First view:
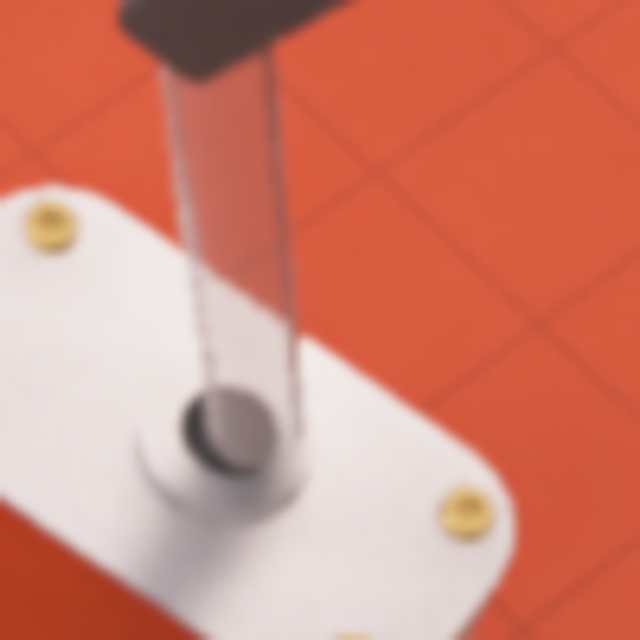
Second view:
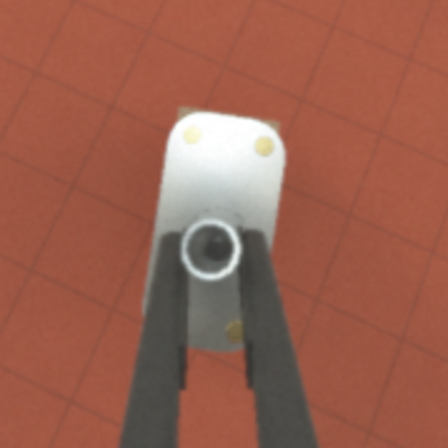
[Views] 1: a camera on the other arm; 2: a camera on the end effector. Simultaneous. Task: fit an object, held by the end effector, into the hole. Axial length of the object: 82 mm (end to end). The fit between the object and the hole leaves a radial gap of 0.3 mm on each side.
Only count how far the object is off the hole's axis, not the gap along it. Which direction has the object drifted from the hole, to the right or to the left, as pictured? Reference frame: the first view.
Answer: It has drifted to the right.

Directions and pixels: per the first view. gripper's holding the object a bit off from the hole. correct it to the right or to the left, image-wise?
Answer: to the left

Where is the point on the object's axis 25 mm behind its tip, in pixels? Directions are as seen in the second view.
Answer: (217, 253)

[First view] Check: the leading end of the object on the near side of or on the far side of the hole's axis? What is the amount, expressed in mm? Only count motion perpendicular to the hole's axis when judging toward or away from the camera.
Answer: 0.3 mm to the near side

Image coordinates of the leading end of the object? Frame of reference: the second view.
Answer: (218, 254)

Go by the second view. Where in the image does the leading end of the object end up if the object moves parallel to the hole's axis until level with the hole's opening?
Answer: (218, 252)

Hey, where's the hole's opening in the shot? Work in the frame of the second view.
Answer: (217, 242)

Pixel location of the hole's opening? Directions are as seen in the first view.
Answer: (229, 430)

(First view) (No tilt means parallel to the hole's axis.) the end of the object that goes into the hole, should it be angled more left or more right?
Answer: left

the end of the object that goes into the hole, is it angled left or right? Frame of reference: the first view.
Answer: right

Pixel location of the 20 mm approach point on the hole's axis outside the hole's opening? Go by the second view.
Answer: (217, 257)

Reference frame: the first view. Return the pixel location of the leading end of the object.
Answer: (257, 426)

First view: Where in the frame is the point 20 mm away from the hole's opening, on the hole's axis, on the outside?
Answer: (255, 320)

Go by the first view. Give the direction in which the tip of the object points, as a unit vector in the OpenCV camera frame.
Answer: [-0.04, 0.39, 0.92]

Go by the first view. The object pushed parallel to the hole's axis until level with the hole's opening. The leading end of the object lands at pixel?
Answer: (254, 439)

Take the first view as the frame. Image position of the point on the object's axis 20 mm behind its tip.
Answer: (244, 300)

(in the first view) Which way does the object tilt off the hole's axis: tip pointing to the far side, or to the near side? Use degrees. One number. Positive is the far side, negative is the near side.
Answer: -1.4
